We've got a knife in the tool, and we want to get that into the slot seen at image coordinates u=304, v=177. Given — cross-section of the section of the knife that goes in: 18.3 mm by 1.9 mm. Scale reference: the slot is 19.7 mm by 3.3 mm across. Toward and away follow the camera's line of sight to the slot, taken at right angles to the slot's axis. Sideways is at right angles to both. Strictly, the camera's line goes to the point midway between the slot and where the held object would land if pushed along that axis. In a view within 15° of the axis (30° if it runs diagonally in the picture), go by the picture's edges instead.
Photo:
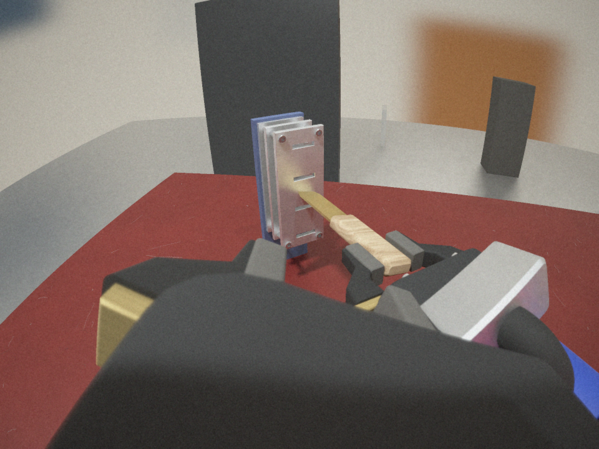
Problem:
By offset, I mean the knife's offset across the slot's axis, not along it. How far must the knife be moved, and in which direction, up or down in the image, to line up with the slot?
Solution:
9 mm up
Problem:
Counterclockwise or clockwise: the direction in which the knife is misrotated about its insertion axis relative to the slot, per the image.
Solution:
clockwise
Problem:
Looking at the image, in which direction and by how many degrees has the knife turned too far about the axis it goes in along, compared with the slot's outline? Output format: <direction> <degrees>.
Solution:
clockwise 12
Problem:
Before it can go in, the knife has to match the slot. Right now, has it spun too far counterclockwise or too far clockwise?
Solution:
clockwise
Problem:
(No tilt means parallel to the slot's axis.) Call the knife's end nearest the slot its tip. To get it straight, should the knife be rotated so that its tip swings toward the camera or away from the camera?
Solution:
Toward the camera
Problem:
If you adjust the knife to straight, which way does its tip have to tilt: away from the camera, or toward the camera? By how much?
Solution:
Toward the camera, 4 degrees
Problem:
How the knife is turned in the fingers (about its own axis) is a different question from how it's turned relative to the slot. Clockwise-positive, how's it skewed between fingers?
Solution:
+12°
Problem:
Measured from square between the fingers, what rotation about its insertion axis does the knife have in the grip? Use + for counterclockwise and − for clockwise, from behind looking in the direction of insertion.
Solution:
-12°
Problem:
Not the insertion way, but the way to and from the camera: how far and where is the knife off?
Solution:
10 mm too far from the camera
